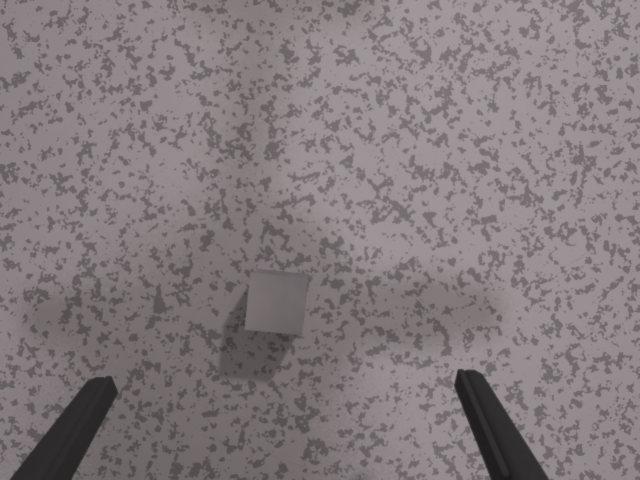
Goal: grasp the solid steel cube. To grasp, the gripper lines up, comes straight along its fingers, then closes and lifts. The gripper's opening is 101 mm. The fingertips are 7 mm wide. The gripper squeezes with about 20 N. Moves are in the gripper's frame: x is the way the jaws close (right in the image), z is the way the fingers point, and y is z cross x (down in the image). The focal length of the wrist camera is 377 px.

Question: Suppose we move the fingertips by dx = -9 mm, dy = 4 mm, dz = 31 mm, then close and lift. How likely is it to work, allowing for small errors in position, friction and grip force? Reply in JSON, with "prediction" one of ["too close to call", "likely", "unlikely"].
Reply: {"prediction": "likely"}

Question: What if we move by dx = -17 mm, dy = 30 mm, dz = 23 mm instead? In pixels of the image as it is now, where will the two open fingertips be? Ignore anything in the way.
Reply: (120, 388) and (380, 383)
